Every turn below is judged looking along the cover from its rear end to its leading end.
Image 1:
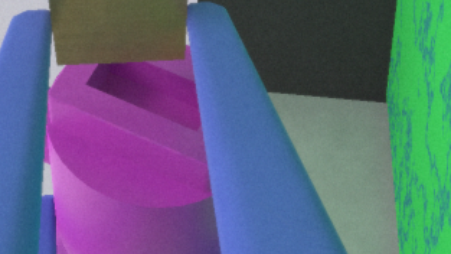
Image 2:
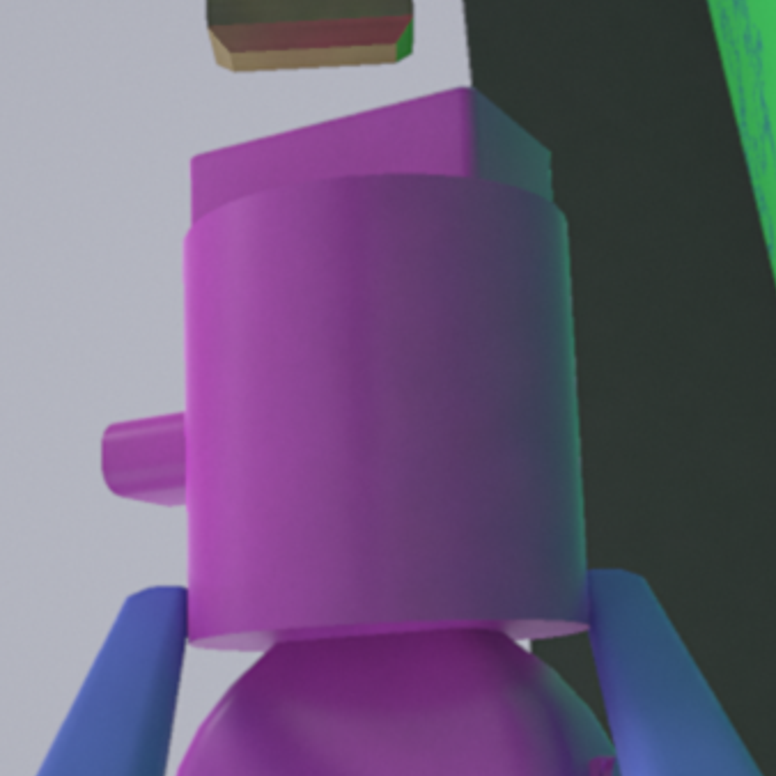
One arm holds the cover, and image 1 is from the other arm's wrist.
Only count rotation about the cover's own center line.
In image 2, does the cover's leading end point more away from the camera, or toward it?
Away
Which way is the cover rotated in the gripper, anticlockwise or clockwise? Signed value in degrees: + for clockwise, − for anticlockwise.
-29
